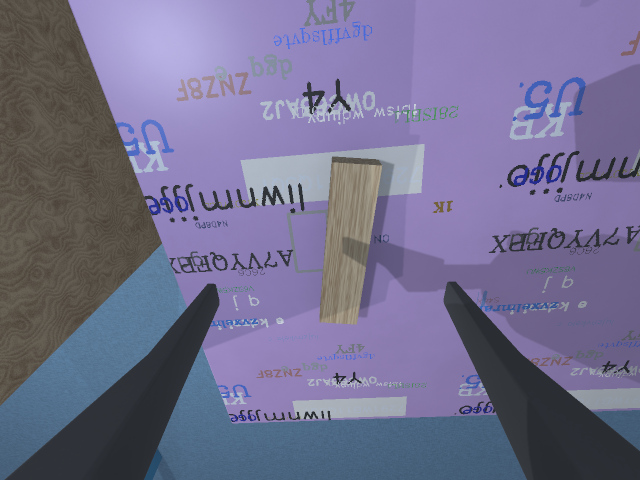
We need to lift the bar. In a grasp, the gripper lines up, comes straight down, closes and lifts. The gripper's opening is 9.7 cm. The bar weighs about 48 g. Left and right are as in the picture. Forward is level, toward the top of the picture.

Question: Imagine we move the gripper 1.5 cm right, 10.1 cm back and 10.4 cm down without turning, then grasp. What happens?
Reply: It's held firmly, and lifts cleanly.

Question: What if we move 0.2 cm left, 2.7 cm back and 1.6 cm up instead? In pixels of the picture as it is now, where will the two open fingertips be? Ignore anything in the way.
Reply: (210, 367) and (440, 367)

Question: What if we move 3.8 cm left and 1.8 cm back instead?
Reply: (143, 322) and (353, 321)

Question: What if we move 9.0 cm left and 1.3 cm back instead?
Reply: (27, 313) and (236, 311)

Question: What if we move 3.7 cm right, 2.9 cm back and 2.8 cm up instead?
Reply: (300, 397) and (553, 398)

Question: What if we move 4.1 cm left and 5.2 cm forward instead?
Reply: (80, 174) and (355, 169)

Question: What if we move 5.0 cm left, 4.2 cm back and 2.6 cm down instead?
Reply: (158, 321) and (326, 320)

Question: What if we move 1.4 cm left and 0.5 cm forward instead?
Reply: (183, 282) and (413, 280)

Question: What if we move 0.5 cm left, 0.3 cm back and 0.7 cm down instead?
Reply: (212, 288) and (427, 286)
